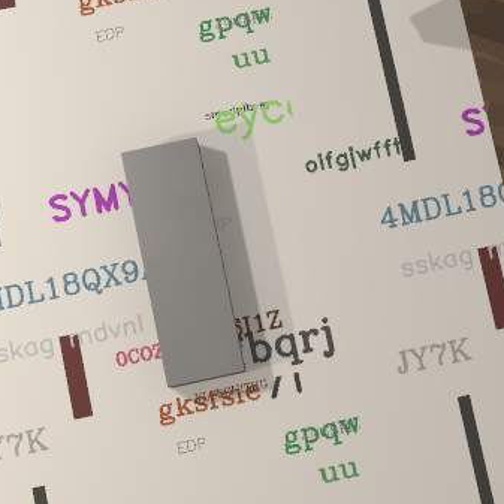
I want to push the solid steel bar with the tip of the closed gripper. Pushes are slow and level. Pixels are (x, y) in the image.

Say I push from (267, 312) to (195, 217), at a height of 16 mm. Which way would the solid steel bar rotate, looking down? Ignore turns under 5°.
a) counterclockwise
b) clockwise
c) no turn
a

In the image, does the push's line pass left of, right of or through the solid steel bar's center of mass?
Right of it

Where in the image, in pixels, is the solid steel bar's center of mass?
(183, 262)

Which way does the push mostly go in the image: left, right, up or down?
up
